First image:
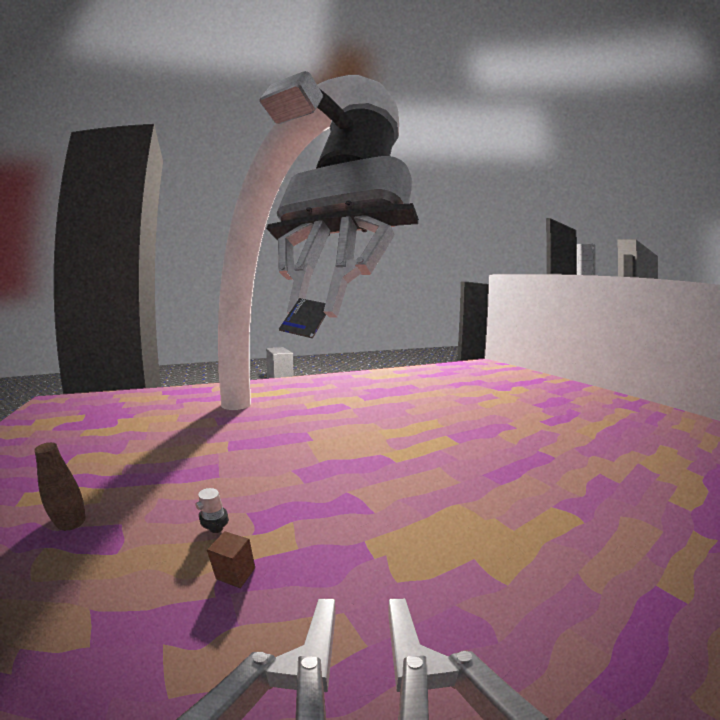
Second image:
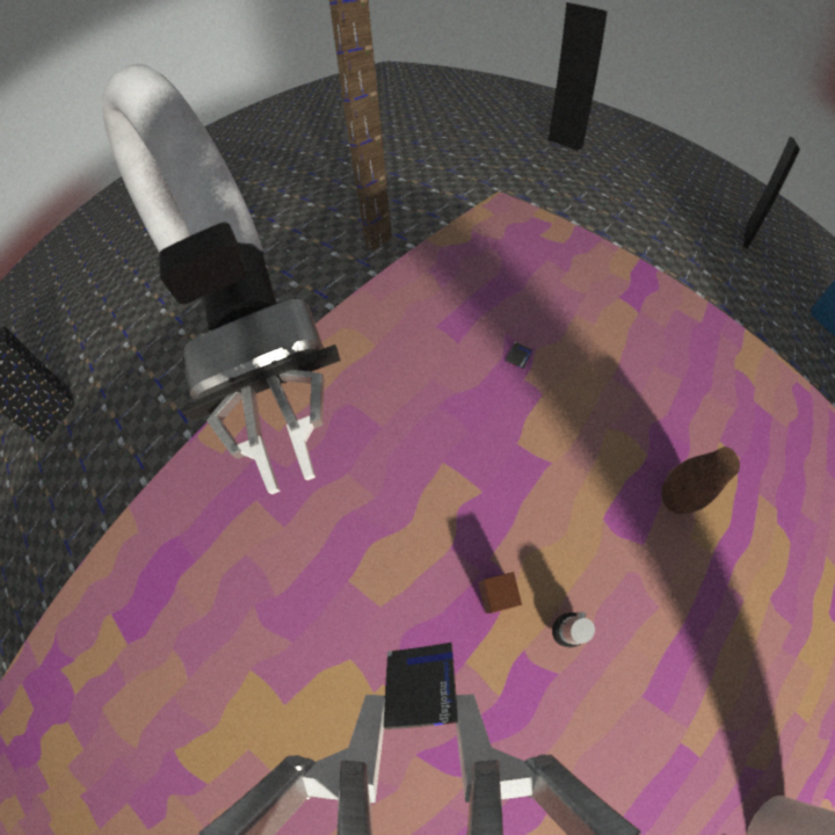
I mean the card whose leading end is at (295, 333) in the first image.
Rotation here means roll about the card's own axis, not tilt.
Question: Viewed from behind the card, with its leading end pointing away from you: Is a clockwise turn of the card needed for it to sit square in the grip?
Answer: Yes
